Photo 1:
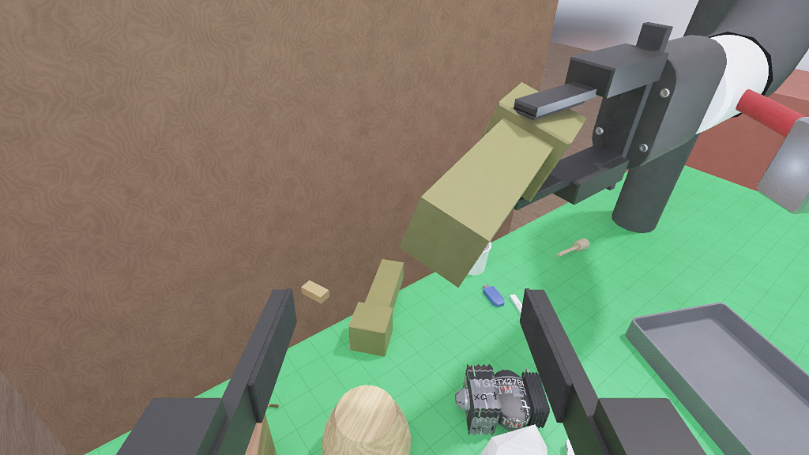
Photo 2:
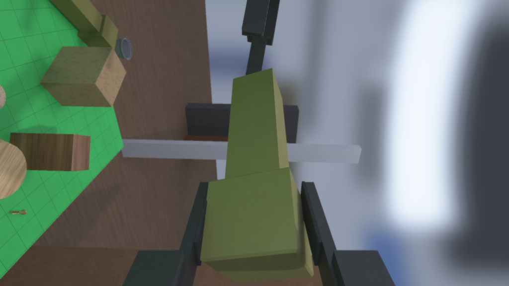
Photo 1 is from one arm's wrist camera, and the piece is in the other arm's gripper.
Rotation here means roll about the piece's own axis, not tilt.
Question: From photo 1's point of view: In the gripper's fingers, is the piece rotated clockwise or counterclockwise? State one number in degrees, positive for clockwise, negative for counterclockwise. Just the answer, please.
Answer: +18
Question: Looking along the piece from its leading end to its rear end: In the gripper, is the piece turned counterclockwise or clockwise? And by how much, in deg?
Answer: clockwise, 18°
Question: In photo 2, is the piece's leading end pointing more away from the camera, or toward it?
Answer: away
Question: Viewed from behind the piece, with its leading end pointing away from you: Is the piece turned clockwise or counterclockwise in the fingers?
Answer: counterclockwise
